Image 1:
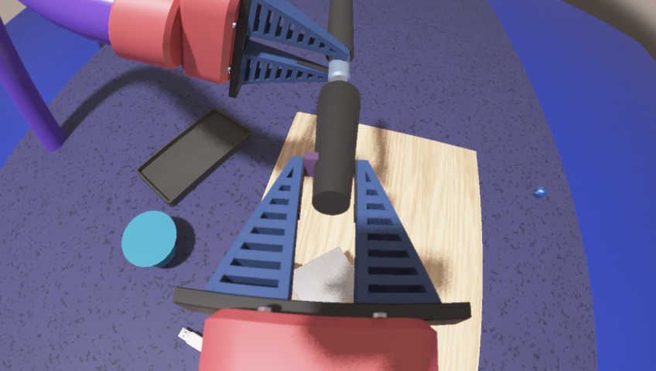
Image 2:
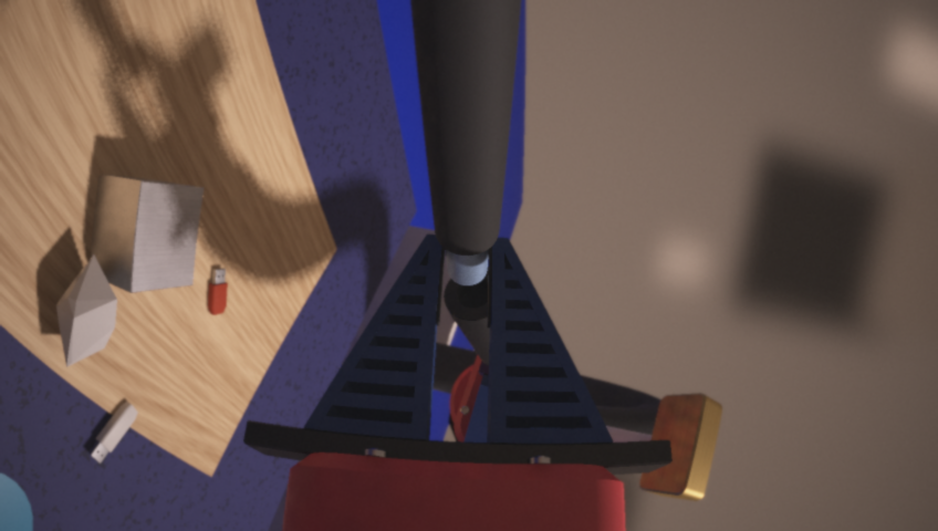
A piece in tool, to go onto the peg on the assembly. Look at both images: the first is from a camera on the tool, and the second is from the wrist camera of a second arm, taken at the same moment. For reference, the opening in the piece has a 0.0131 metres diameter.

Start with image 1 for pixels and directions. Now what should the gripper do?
Tilt the piece's back end 14° away from the camera, pivoting on its leading end. Shift the piece 0.7 mm left and 2.5 mm away from the camera. Then push it straight on.
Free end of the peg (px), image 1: x=338, y=81
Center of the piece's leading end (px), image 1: x=339, y=98
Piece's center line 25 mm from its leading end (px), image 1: x=337, y=125
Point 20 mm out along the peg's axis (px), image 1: x=338, y=106
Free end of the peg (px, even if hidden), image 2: x=467, y=269
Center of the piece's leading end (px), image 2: x=474, y=291
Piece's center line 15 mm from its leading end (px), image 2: x=482, y=311
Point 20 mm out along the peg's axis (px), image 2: x=467, y=295
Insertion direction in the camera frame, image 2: [0.00, -0.47, -0.88]
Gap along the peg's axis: 16.2 mm
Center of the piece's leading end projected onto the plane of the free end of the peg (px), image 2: x=475, y=270
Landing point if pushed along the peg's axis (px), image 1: x=340, y=78
